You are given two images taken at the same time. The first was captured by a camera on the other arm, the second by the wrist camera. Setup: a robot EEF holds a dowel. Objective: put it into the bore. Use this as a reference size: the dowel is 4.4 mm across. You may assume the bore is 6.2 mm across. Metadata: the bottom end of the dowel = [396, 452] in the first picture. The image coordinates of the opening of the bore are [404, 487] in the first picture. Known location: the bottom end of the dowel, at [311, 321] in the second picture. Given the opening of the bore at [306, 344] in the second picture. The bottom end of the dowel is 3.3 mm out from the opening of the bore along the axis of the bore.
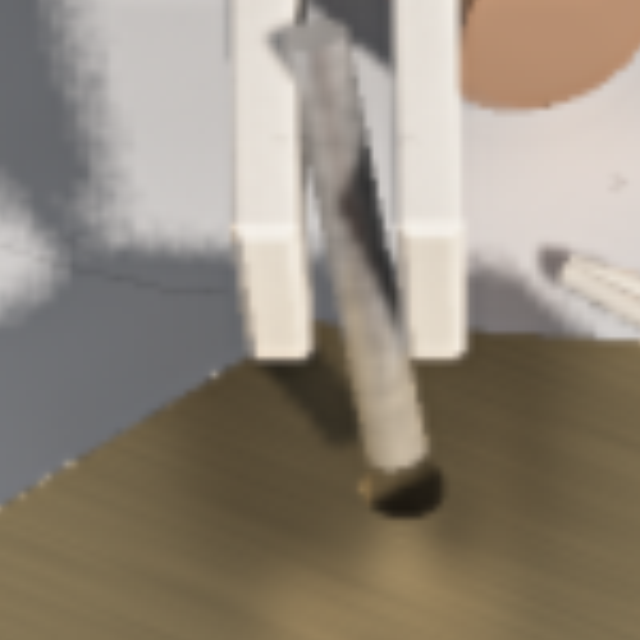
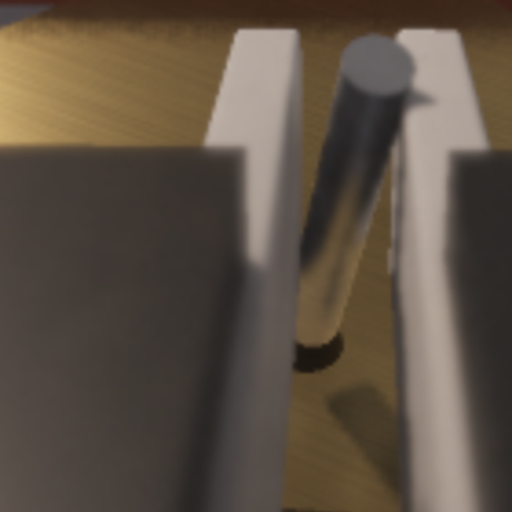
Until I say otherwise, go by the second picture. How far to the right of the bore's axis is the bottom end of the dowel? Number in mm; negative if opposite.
0.5

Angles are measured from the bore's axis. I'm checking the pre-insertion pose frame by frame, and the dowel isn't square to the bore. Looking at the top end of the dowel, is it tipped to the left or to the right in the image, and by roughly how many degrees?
To the right, about 7°

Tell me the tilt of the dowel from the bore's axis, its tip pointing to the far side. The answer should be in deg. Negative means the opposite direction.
16

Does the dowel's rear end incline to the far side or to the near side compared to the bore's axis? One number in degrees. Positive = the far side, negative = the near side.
-16

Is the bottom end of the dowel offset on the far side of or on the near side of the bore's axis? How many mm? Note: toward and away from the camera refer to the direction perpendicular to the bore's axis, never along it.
0.5 mm to the near side
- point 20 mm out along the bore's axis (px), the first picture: [396, 293]
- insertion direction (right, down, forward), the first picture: [-0.05, 0.53, 0.85]
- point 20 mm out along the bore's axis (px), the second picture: [303, 156]
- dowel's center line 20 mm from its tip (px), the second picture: [347, 185]
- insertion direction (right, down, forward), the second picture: [0.03, 0.76, 0.65]
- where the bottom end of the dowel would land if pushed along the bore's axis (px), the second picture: [311, 348]
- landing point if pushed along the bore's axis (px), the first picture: [397, 483]
